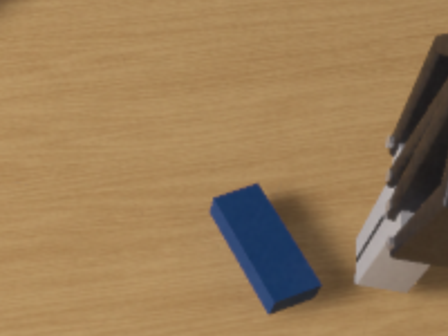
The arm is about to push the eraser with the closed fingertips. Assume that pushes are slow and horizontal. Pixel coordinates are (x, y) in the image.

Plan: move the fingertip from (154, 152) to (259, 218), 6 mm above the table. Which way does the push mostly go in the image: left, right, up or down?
right

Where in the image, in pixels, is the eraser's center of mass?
(263, 247)

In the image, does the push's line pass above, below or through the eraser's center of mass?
Above it

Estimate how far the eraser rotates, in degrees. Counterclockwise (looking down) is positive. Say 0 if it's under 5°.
-16
